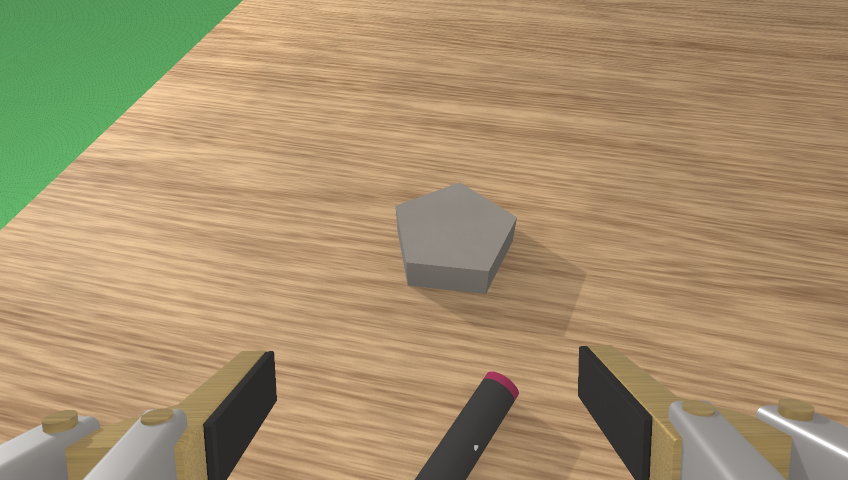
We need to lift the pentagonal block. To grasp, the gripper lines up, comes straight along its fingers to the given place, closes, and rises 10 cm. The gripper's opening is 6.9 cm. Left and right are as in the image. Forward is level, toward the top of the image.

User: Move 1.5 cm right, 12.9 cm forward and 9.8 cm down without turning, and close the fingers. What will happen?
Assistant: It's held firmly, and lifts cleanly.

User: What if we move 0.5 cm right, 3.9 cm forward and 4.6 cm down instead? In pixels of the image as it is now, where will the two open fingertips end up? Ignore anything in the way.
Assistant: (342, 335) and (540, 332)

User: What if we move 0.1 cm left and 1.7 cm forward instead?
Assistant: (284, 313) and (559, 308)

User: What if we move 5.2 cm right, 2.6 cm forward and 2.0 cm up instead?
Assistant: (501, 231) and (799, 226)

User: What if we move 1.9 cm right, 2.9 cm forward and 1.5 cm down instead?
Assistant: (373, 307) and (613, 303)
